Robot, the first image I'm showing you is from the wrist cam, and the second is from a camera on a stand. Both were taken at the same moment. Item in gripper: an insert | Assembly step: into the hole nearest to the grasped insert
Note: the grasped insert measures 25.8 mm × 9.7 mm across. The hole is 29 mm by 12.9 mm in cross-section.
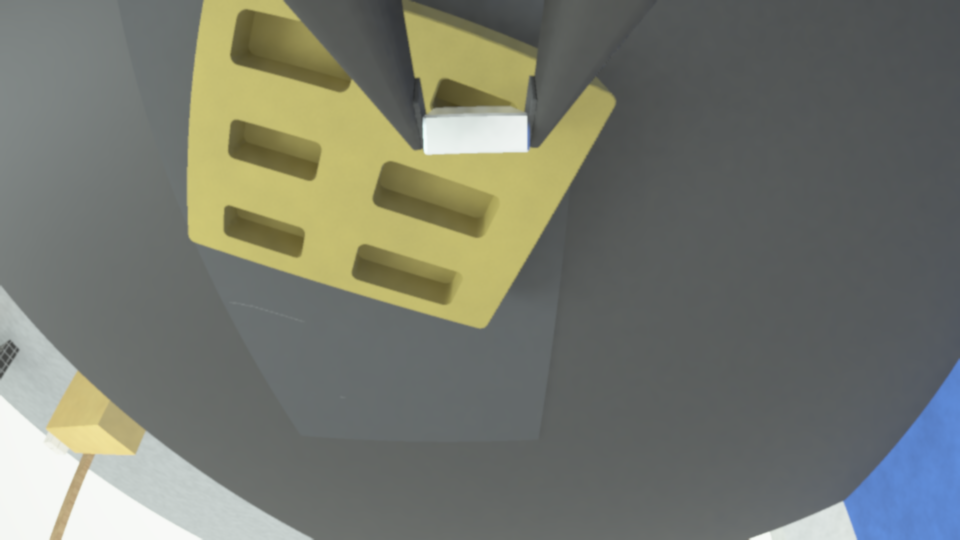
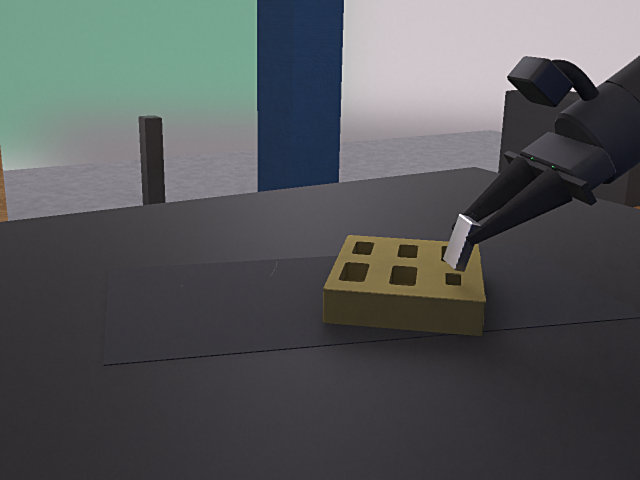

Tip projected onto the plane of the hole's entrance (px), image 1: (473, 110)
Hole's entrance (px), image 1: (474, 107)
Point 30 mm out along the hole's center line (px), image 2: (456, 245)
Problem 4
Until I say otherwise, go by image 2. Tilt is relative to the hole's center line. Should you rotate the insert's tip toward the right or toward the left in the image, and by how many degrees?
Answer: Toward the right, 15°
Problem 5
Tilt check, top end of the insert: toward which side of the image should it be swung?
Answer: Left
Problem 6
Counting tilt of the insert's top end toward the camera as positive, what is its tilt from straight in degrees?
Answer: -5°
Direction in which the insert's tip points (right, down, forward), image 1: [-0.04, -0.40, 0.92]
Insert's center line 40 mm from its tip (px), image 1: (476, 132)
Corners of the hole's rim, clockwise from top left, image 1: (442, 77), (519, 106), (504, 136), (430, 109)
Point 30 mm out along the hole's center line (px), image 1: (474, 138)
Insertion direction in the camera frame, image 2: [-0.02, 0.96, 0.29]
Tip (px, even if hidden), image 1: (473, 121)
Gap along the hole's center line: 11.7 mm
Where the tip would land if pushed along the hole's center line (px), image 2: (452, 279)
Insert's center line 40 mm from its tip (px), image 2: (469, 221)
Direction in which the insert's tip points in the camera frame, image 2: [-0.29, 0.92, 0.25]
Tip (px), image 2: (453, 265)
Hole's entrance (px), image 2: (453, 279)
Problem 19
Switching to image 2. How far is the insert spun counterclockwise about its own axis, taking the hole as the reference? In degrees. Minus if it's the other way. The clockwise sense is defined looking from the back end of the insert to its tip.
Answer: +23
